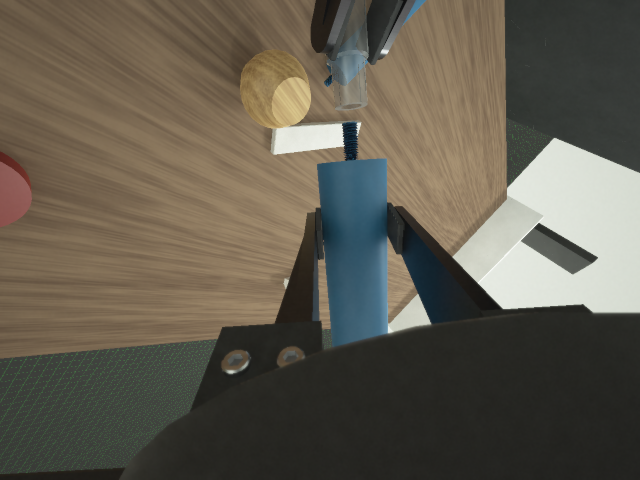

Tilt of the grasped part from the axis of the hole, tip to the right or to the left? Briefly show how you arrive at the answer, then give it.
Tip at (349, 123)
50 mm back along its center line: (355, 253)
If it were straight, that would be at (360, 253)
The difference has a component of 4.6 px to the left
At about 2.48 px/mm, that's 4.6 / 2.48 = 1.9 mm
Its tail end leans asin(1.9 / 50) = 2° that way, so its tip points to the right
Final answer: right
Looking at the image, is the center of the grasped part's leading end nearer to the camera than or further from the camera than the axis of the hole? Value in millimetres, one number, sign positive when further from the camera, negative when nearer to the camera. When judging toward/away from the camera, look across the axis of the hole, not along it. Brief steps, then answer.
Tip at (349, 123), hole at (351, 106)
Gap along the axis ≈ 5.7 mm
Pushed straight in, it lands at (348, 106)
Its miss has a component of 0.4 px nearer to the camera
Scale that way ≈ 0.59 px/mm
Offset = 0.4 / 0.59 = 0.7 mm
Final answer: -0.7
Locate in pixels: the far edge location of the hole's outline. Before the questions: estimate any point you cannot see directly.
(351, 108)
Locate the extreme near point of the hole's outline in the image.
(350, 104)
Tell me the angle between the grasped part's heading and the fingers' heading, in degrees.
75°
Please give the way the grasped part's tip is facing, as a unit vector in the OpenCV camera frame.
[-0.07, -0.97, -0.23]
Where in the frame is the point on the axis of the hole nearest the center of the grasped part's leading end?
(352, 123)
